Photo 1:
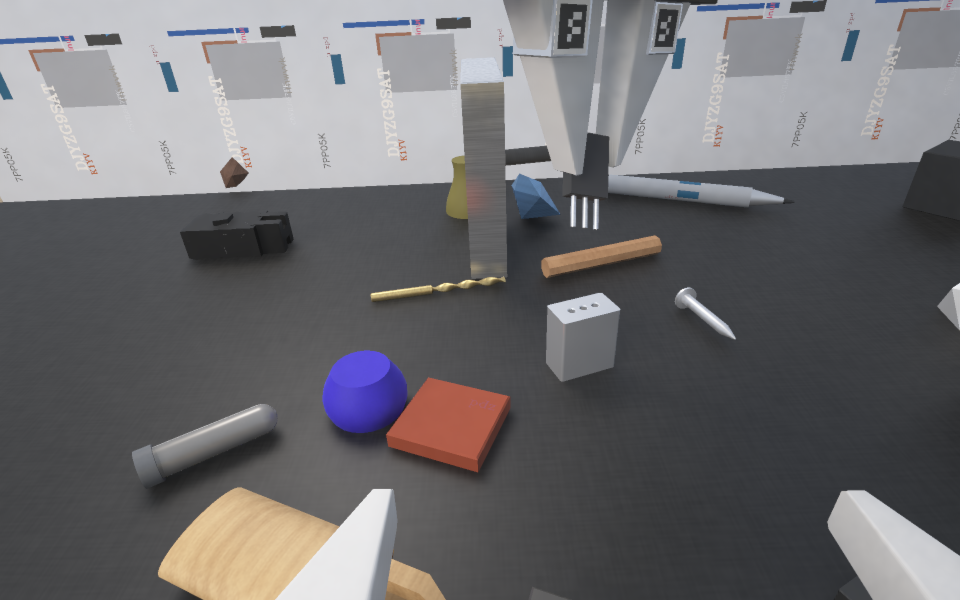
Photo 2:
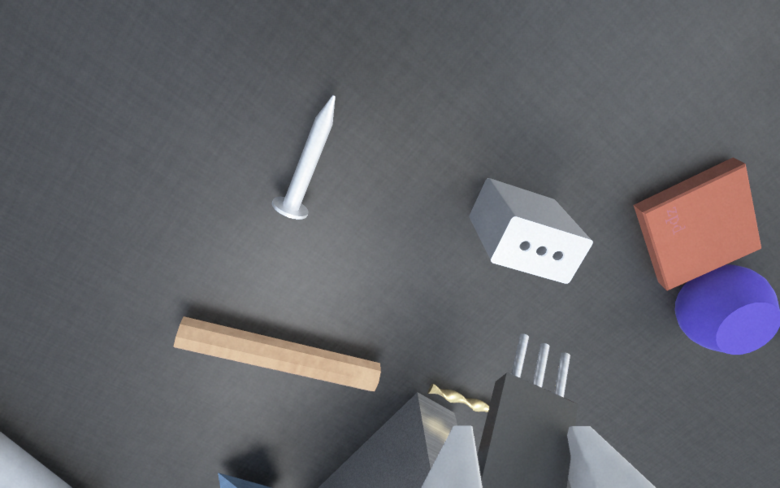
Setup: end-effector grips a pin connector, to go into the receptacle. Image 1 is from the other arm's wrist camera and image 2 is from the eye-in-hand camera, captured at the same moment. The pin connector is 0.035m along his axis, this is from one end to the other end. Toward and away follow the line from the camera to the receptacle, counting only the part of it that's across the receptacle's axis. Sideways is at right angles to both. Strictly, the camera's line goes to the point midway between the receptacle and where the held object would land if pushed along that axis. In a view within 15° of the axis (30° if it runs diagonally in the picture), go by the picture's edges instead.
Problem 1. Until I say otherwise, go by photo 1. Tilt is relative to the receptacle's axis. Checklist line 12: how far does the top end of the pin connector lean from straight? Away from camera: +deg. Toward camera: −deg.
33.7°

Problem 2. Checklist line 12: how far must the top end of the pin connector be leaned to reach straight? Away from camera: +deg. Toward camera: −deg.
-33.7°

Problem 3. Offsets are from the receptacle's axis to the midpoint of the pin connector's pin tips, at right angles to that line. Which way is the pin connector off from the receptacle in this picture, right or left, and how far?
Left, 1.6 mm

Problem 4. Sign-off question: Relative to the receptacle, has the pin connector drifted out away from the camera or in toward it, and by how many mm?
Out away from the camera, 11.3 mm

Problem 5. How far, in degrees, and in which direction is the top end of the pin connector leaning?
2.5° to the left
